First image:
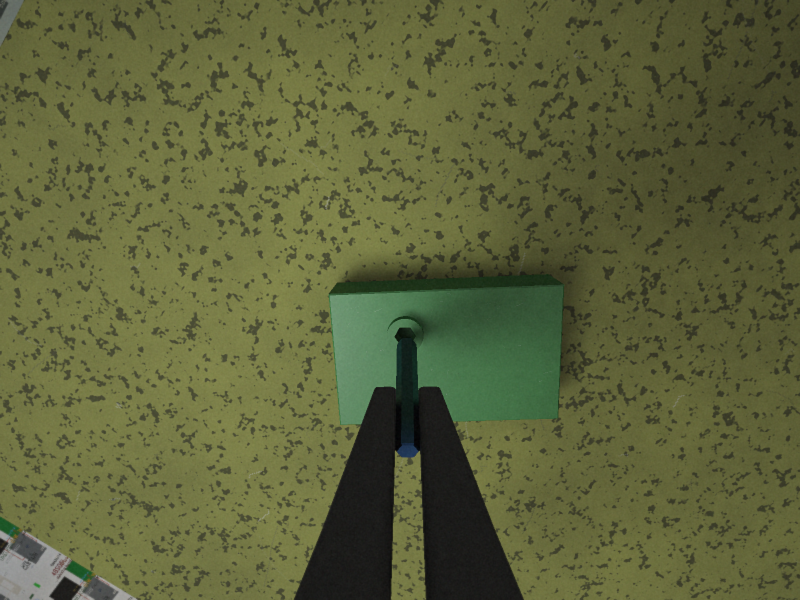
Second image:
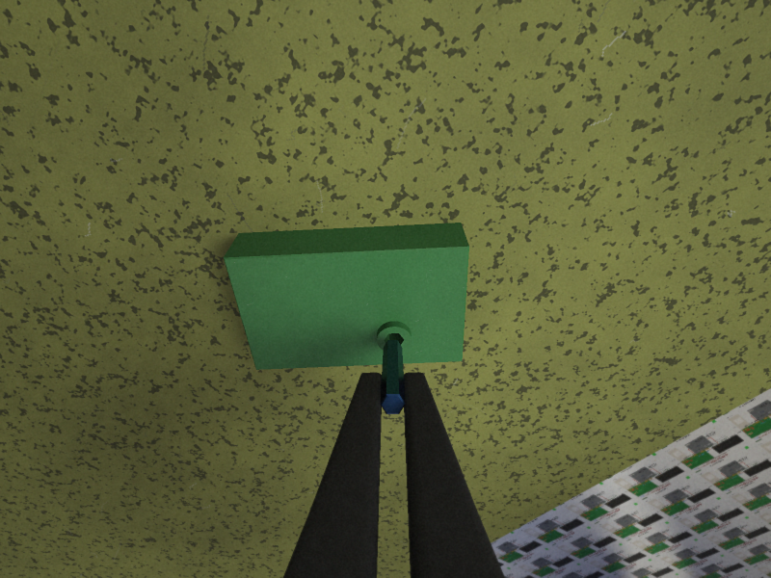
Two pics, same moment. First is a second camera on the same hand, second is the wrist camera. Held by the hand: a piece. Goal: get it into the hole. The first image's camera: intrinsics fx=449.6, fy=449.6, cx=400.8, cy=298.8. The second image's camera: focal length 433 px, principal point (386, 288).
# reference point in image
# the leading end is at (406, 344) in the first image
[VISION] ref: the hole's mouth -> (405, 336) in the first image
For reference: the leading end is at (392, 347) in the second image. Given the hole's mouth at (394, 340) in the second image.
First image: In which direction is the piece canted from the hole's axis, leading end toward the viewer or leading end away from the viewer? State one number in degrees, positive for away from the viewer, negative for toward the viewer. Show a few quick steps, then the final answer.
If it were straight, the piece would be seen about 20° from end-on
It's seen about 41° from end-on
Its rear end leans 41 - 20 = 21° away from the viewer, so its leading end points toward the viewer
Answer: -21
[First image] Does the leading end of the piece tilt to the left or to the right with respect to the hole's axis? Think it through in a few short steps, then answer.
Leading end at (406, 344)
30 mm back along its center line: (407, 409)
If it were straight, that would be at (405, 379)
The difference has a component of 3.3 px to the right
At about 3.39 px/mm, that's 3.3 / 3.39 = 1.0 mm
Its rear end leans asin(1.0 / 30) = 2° that way, so its leading end points to the left
Answer: Left
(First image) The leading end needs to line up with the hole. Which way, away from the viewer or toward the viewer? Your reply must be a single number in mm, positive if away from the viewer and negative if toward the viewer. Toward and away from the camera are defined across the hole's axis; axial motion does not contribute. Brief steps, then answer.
The first image: leading end at (406, 344), hole at (405, 336)
The second image: leading end at (392, 347), hole at (394, 340)
Let g be the gap along the axis, d the offset away from the first image's camera, and s the offset to the right in the first image
s ≈ 0.7 mm
In the first image it looks 2.7 mm out along the axis: 0.33 g + 0.94 d - 0.01 s = 2.7
In the second image it looks 2.5 mm out along the axis: 0.65 g - 0.76 d - 0.05 s = 2.5
Solving: g = 5.2 mm, d = 1.1 mm
Answer: -1.1
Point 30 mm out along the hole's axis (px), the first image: (403, 369)
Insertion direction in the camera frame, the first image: [0.02, -0.25, 0.97]
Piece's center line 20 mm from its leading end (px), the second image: (392, 368)
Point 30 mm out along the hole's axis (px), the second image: (396, 399)
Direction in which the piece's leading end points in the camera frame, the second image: [0.01, -0.22, 0.98]
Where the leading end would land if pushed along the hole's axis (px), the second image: (392, 338)
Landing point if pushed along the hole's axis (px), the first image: (406, 339)
